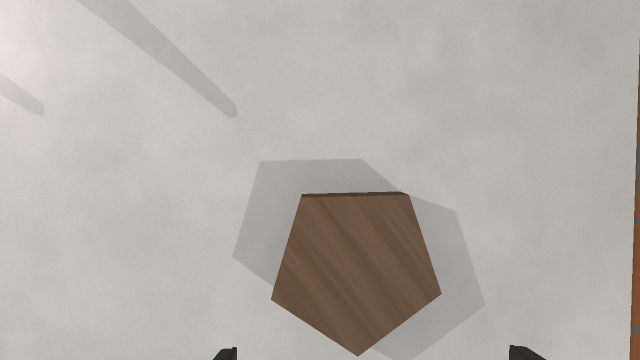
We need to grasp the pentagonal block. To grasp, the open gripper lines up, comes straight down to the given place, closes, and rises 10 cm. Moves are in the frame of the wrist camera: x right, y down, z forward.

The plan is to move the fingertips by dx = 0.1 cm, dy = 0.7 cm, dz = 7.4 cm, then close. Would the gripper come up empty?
Yes.
